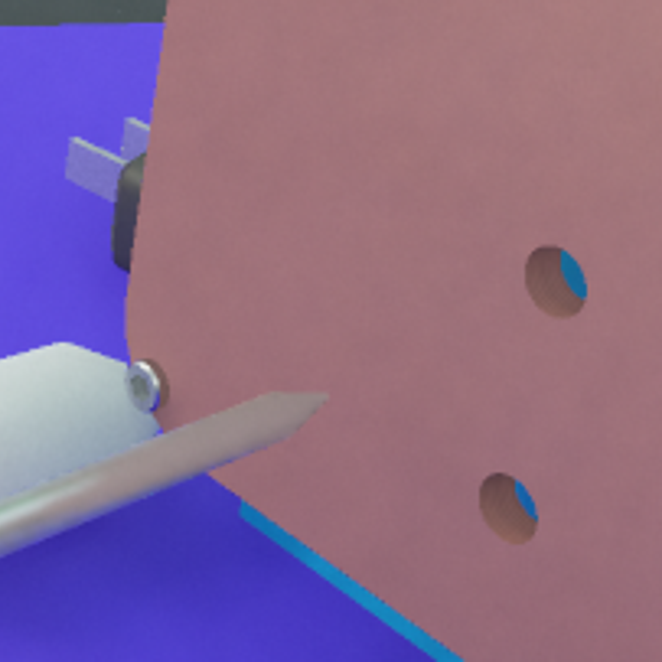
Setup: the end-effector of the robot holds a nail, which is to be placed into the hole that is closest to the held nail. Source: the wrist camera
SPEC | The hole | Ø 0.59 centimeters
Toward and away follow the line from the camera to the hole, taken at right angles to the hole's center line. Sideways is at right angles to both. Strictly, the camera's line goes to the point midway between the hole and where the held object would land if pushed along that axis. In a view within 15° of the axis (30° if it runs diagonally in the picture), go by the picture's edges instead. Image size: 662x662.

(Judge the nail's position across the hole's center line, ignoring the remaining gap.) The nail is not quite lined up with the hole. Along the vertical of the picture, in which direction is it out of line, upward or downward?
Downward
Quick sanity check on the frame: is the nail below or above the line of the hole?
Below
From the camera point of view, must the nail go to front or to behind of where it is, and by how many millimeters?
To front, 1.6 mm
